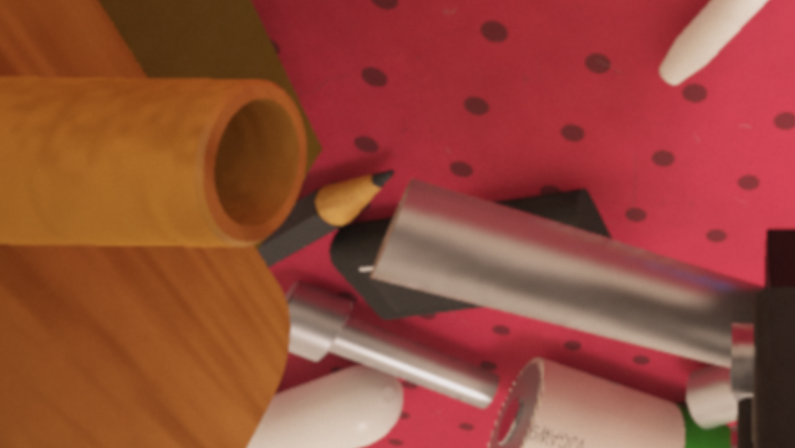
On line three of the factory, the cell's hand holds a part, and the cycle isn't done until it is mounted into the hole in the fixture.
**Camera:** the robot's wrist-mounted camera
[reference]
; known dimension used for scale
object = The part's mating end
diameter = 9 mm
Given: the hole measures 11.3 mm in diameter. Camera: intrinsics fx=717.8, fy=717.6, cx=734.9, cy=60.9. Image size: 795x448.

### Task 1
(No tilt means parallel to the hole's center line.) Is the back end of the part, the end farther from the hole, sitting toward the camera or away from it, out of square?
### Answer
Away from it
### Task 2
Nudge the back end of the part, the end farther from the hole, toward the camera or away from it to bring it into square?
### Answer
Toward the camera
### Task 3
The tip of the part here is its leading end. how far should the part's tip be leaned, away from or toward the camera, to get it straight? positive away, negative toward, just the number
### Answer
+27°
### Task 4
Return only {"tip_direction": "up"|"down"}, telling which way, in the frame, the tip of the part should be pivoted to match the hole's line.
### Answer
{"tip_direction": "down"}
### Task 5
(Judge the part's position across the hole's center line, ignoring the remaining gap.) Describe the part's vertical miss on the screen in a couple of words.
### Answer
Too far down
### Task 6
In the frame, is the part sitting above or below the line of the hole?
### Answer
Below
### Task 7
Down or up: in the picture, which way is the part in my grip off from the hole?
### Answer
down
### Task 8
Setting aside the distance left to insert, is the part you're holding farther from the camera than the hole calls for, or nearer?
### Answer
Farther
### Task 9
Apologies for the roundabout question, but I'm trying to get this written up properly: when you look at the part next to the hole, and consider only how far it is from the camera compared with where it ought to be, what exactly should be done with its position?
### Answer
Move it closer to the camera
